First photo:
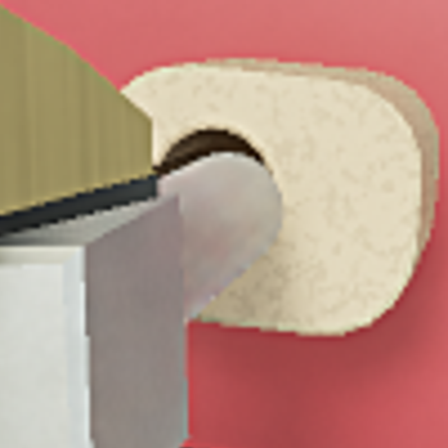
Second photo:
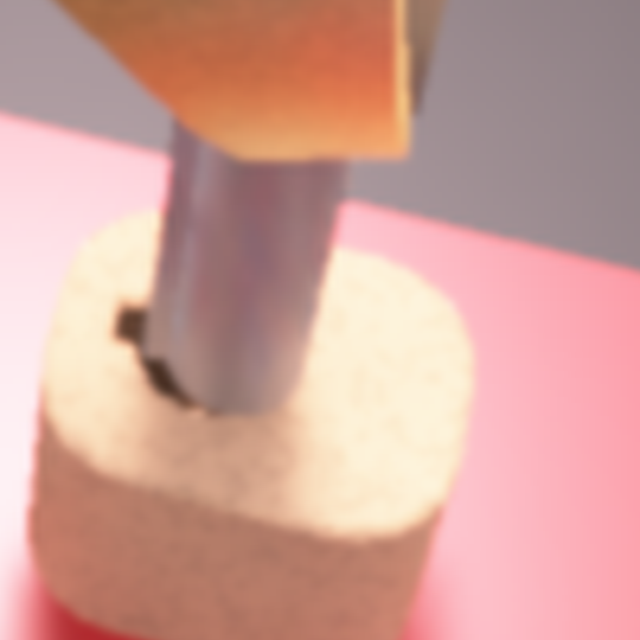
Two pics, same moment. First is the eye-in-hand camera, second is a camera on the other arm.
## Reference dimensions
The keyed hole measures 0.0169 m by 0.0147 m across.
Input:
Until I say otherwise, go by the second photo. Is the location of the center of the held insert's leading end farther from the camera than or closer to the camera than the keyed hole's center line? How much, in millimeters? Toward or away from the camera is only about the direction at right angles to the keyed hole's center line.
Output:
closer, 2.2 mm
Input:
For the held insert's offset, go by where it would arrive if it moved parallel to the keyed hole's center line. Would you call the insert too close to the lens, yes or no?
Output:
Yes
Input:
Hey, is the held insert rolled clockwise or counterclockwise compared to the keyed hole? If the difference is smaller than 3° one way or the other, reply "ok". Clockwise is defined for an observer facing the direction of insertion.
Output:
counterclockwise
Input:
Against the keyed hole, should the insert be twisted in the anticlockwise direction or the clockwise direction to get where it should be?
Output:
clockwise
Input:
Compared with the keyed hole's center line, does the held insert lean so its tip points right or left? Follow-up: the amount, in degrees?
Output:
0°
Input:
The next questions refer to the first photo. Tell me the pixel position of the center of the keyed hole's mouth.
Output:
(211, 187)
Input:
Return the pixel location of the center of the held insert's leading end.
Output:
(228, 209)
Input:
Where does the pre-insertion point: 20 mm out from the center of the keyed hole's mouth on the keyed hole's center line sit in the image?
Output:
(168, 209)
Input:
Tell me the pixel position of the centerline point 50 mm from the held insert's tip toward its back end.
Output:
(98, 295)
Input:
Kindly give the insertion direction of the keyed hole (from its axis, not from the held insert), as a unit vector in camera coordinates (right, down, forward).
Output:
[0.09, -0.02, 1.00]
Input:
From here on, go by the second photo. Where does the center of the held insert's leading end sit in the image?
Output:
(236, 352)
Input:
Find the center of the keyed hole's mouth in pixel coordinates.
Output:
(208, 341)
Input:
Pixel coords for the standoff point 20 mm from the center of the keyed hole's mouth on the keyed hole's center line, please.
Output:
(228, 233)
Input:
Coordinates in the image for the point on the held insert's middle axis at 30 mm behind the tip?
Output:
(268, 187)
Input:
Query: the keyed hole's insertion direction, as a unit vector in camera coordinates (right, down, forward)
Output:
[0.00, 0.67, 0.74]
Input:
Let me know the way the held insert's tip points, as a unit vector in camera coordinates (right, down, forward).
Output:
[0.00, 0.67, 0.75]
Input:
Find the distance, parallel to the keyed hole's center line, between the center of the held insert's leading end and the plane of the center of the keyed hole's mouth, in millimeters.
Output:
2.7 mm
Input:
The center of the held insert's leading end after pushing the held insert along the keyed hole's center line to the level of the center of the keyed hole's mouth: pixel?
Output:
(233, 366)
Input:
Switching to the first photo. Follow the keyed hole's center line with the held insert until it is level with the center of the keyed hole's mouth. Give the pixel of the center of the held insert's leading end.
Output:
(232, 206)
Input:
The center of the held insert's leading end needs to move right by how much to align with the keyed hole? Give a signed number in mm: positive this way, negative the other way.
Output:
-2.7
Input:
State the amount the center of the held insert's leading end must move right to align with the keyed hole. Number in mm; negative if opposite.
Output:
-2.7
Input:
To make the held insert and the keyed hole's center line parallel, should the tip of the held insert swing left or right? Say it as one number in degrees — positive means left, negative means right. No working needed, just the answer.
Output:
0
